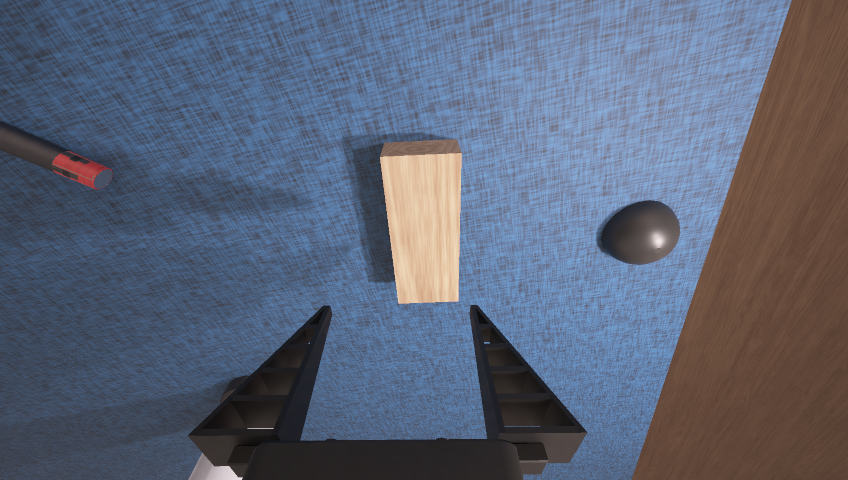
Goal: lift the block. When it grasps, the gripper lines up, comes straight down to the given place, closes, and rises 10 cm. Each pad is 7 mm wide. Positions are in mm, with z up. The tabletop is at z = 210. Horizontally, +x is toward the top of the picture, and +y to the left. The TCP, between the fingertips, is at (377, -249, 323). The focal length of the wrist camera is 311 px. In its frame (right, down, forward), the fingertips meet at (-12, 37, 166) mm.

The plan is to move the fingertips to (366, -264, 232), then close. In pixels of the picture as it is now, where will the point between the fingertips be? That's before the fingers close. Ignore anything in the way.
(426, 233)

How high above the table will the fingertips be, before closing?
22 mm

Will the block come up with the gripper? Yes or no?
Yes
